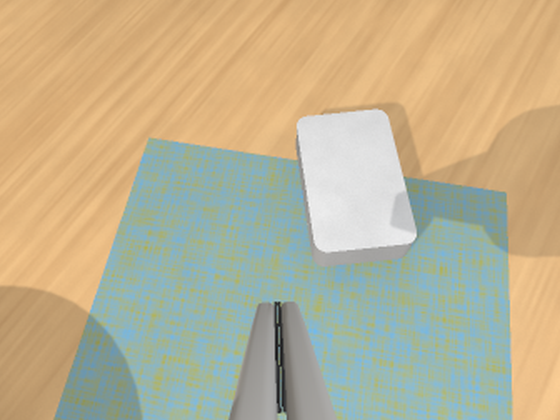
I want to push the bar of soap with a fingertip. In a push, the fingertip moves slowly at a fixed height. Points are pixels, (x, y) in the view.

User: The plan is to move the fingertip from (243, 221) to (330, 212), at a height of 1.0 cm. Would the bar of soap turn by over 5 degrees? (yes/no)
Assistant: yes

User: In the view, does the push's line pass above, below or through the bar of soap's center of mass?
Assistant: Below it

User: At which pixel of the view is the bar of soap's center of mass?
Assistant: (350, 185)

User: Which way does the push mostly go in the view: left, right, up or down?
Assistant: right
